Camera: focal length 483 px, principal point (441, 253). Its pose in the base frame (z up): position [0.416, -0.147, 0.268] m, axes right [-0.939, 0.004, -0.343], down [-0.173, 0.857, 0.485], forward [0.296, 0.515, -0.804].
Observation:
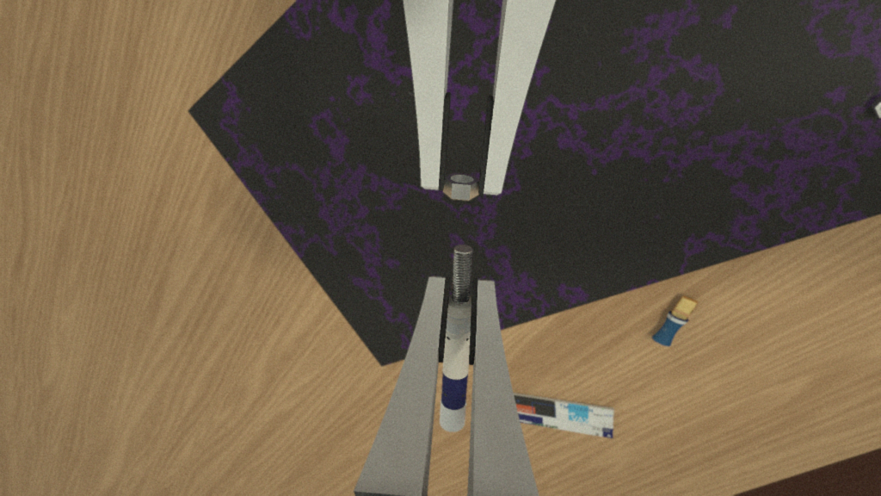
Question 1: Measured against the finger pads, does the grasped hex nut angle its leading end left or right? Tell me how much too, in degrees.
0 degrees
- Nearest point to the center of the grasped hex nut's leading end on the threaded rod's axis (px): (466, 202)
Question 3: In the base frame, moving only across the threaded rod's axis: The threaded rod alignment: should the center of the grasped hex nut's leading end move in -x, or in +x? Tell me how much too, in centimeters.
0.4 cm -x
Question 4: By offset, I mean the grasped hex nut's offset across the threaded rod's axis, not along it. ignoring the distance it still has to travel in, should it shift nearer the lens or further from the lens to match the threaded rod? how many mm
nearer the lens, 7 mm
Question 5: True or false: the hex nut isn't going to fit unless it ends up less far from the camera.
True
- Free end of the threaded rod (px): (463, 248)
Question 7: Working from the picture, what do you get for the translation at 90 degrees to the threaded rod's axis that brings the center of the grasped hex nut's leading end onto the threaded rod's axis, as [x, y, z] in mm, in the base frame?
[-3.8, -0.4, 6.0]
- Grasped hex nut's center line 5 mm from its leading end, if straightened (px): (461, 178)
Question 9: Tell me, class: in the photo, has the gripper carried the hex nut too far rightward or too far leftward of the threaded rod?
It has carried it too far leftward.
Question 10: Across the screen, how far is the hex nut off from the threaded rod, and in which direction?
2 mm to the left
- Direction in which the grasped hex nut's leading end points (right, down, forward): [-0.06, 0.87, 0.49]
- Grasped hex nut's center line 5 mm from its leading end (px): (462, 179)
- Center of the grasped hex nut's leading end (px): (460, 194)
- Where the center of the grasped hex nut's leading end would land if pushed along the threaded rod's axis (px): (458, 239)
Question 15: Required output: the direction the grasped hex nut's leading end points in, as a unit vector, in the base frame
[0.05, 1.00, 0.05]
